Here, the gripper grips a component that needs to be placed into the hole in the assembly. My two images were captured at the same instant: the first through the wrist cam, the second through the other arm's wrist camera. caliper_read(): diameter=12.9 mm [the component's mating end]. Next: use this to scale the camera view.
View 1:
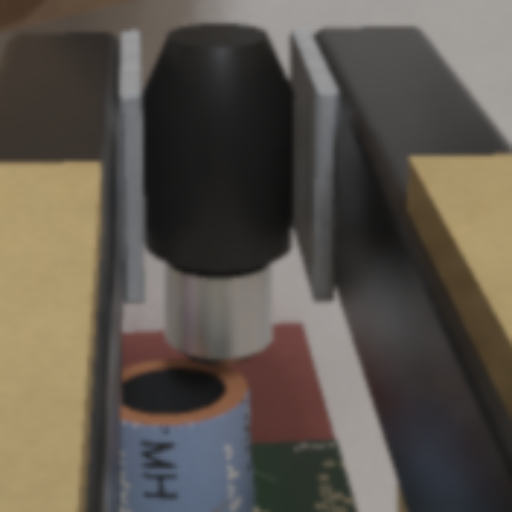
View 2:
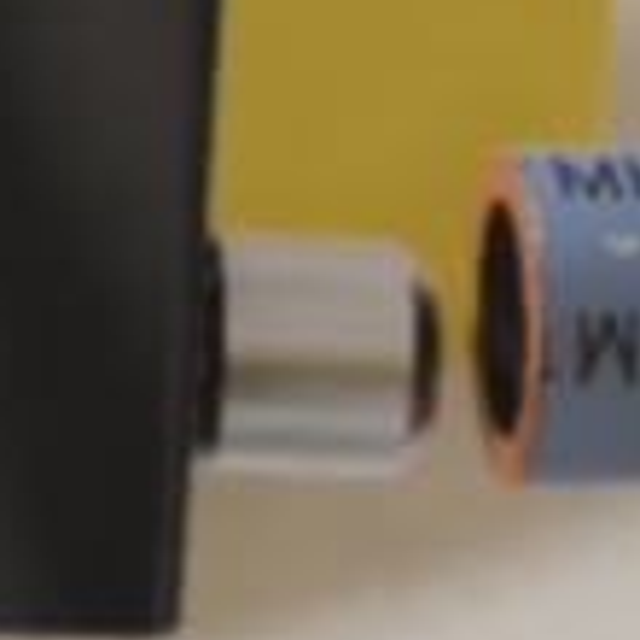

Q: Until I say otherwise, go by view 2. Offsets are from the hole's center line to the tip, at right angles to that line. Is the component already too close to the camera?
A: No
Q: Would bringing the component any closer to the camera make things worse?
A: No
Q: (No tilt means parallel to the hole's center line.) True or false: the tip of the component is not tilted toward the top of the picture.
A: True
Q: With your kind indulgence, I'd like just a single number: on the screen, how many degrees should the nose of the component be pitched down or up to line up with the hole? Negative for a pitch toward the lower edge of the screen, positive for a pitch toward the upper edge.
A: +4°
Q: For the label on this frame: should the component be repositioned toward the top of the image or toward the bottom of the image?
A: Top
